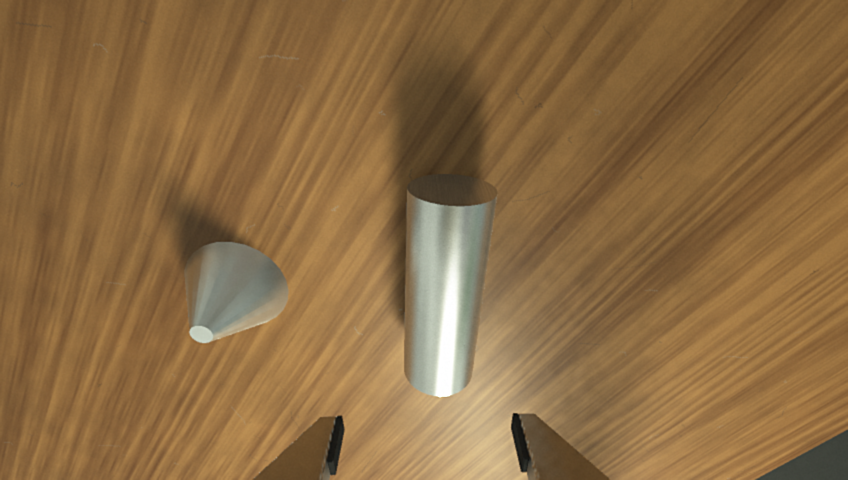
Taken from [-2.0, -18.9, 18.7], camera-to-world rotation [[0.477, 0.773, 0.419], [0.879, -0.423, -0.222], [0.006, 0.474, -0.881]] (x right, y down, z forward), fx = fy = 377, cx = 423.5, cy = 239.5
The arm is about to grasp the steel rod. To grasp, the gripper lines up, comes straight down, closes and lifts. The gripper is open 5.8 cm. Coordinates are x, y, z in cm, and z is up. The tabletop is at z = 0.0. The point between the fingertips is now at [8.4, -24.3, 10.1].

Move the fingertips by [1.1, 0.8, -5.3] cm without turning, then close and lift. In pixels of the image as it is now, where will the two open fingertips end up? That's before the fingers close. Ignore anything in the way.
[391, 331] and [512, 329]

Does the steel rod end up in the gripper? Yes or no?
No
